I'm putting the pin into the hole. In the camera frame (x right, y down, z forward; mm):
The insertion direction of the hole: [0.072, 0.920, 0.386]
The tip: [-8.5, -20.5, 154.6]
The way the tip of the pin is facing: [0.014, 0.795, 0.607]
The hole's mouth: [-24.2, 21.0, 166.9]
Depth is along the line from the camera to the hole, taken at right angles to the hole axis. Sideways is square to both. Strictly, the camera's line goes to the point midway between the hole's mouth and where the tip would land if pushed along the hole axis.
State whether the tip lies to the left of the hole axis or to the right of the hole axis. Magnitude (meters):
0.0192 m right
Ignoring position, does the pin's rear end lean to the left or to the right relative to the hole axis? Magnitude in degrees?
1.1 degrees right
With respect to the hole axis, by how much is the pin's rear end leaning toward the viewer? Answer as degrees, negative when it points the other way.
+14.9
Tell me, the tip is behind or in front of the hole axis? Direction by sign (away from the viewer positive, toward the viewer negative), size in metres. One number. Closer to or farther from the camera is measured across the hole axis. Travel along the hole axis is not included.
+0.0020
